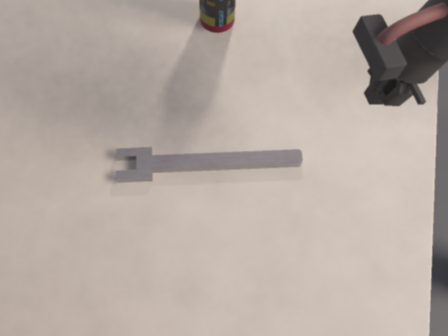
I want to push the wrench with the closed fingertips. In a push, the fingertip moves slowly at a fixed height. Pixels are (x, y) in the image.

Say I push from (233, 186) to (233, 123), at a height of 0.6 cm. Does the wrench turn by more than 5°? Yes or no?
Yes
